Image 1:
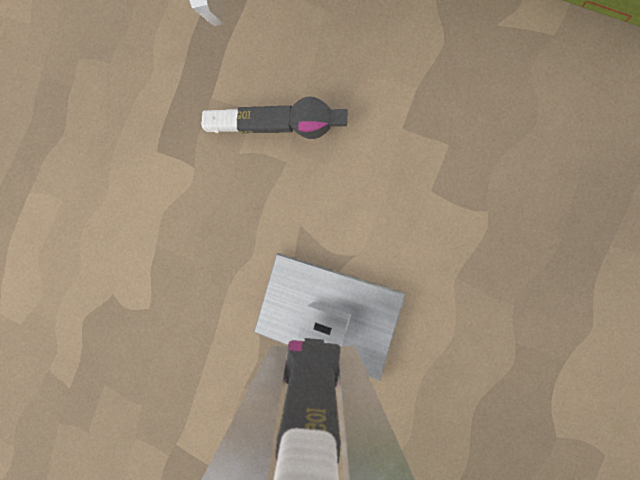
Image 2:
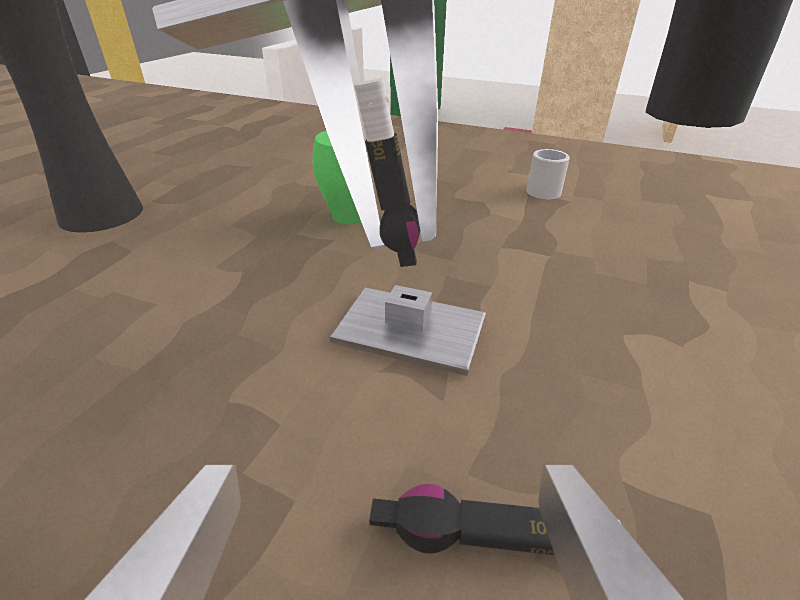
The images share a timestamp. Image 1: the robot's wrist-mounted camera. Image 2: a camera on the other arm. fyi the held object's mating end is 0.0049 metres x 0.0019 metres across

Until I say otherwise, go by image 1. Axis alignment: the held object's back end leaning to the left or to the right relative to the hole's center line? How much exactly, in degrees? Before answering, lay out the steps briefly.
Leading end at (314, 342)
30 mm back along its center line: (310, 411)
If it were straight, that would be at (269, 396)
The difference has a component of 39.2 px to the right
At about 6.15 px/mm, that's 39.2 / 6.15 = 6.4 mm
Its back end leans asin(6.4 / 30) = 12° that way, so its leading end points to the left
=> right, 12°
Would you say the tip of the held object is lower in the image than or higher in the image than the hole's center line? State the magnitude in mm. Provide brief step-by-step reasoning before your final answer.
Leading end at (314, 342), hole at (322, 328)
Gap along the axis ≈ 11.8 mm
Pushed straight in, it lands at (323, 330)
Its miss has a component of 1.9 px toward the bottom of the picture
Scale that way ≈ 3.45 px/mm
Offset = 1.9 / 3.45 = 0.6 mm
=> lower, 0.6 mm
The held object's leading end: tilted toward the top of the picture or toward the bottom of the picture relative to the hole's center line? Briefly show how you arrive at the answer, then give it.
Leading end at (314, 342)
30 mm back along its center line: (310, 411)
If it were straight, that would be at (269, 396)
The difference has a component of 13.2 px toward the bottom of the picture
At about 6.56 px/mm, that's 13.2 / 6.56 = 2.0 mm
Its back end leans asin(2.0 / 30) = 4° that way, so its leading end points toward the top of the picture
=> up
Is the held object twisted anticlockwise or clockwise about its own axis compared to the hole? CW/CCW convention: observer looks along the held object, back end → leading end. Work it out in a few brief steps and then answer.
Across its leading end, its midline runs from (304, 341) to (323, 343)
Matched to the hole, that would run from (304, 339) to (323, 344)
So it's rolled about 11° anticlockwise
=> anticlockwise
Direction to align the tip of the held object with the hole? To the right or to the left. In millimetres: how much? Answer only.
left, 0.3 mm
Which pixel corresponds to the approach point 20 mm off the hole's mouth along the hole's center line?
(304, 349)
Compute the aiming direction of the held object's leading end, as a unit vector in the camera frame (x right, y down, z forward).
[0.00, -0.02, 1.00]
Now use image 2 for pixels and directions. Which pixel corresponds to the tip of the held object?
(408, 264)
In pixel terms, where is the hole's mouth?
(408, 297)
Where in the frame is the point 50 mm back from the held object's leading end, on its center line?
(370, 89)
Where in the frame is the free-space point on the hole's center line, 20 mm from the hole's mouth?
(410, 242)
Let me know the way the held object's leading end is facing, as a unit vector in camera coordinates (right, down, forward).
[0.20, 0.83, 0.52]
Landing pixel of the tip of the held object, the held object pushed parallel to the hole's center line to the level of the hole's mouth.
(408, 296)
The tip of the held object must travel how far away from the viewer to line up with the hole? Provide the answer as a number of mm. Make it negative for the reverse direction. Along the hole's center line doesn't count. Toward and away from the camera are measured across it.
-0.6
